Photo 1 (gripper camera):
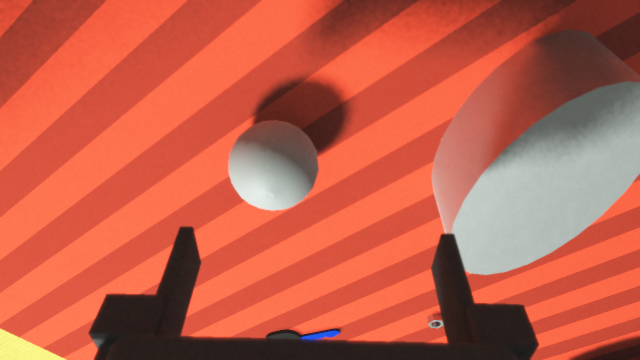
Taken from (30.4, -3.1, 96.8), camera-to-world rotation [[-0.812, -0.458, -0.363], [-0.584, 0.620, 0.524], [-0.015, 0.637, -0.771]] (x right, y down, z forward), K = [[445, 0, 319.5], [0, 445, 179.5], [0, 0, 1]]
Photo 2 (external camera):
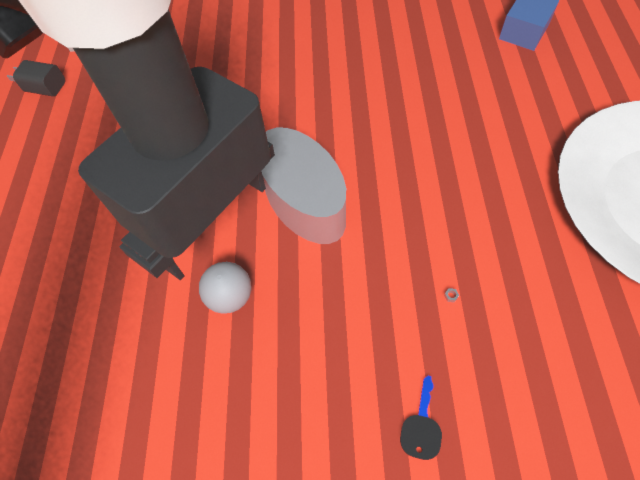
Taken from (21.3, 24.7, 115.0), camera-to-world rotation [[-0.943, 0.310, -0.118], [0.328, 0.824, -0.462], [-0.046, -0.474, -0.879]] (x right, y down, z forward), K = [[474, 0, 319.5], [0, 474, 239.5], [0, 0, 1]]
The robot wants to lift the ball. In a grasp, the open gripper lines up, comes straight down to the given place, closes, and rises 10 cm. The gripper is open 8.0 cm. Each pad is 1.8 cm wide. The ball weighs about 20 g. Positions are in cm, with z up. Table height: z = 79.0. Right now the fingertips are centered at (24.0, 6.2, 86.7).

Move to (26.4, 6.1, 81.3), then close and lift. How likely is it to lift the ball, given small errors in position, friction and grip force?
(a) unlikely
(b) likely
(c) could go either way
a

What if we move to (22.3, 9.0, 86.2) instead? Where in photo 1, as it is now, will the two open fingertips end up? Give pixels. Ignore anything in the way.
(208, 291) and (412, 297)

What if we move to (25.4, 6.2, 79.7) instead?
(205, 114) and (384, 119)

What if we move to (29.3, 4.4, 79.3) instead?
(138, 27) and (338, 33)
